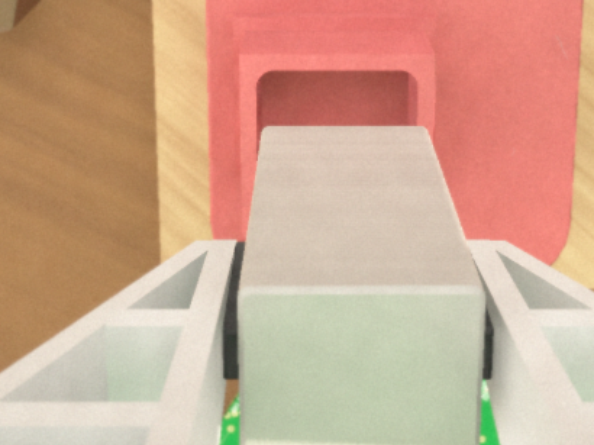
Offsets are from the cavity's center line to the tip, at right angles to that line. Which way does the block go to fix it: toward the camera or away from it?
Away from the camera, 1.1 mm.

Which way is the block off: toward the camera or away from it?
Toward the camera, 1.1 mm.
